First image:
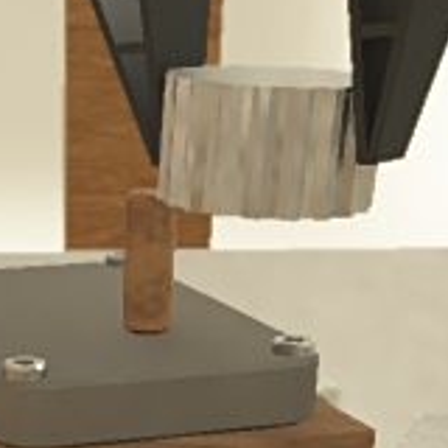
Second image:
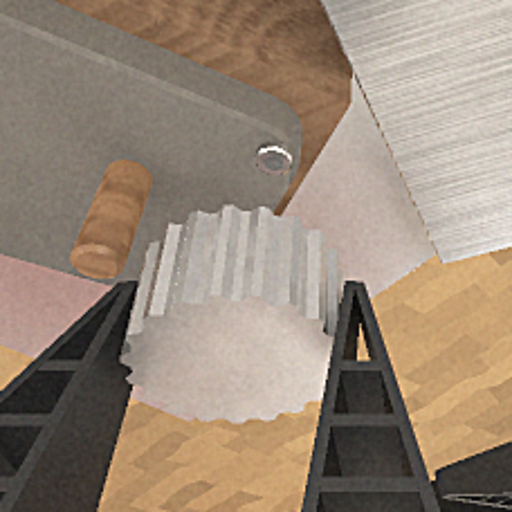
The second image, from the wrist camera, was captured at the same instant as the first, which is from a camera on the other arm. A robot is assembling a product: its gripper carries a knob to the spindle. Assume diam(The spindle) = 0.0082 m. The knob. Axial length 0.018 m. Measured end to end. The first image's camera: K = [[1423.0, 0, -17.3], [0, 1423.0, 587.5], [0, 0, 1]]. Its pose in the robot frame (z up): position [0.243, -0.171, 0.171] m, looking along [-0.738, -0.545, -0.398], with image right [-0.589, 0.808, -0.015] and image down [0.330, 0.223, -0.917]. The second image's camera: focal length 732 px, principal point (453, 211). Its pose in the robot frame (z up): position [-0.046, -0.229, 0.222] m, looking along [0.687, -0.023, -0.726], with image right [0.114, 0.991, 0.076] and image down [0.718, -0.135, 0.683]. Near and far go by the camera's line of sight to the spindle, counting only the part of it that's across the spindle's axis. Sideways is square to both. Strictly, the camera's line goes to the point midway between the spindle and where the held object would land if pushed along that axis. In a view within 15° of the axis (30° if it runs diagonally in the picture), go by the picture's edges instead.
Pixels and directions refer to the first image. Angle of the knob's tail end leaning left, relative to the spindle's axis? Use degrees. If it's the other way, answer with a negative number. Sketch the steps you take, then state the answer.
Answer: Leading end at (263, 200)
10 mm back along its center line: (270, 131)
If it were straight, that would be at (267, 131)
The difference has a component of 2.8 px right
At about 6.89 px/mm, that's 2.8 / 6.89 = 0.4 mm
Its tail end leans asin(0.4 / 10) = 2° that way, so its leading end points left
Answer: -2
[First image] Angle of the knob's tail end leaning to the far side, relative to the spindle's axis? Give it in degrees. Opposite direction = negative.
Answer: -2
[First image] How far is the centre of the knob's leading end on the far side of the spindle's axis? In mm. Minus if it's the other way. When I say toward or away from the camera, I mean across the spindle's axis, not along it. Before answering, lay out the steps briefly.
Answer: The first image: leading end at (263, 200), spindle at (150, 191)
The second image: leading end at (246, 275), spindle at (95, 265)
Let g be the gap along the axis, d the offset away from the first image's camera, and s the offset to the right in the first image
s ≈ 17.5 mm
In the first image it looks -1.4 mm out along the axis: 0.99 g + 0.14 d - 0.01 s = -1.4
In the second image it looks 21.9 mm across the axis (right is positive): -0.9 d + 0.43 s = 21.9
Solving: g = 1.0 mm, d = -16.0 mm
Answer: -16.0
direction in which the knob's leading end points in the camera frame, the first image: [-0.02, 0.90, 0.43]
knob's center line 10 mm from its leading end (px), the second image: (241, 323)
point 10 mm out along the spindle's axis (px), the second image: (77, 314)
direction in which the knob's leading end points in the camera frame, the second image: [-0.13, -0.68, 0.72]
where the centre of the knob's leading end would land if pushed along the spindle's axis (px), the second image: (246, 271)
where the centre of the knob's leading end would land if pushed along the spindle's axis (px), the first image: (263, 206)
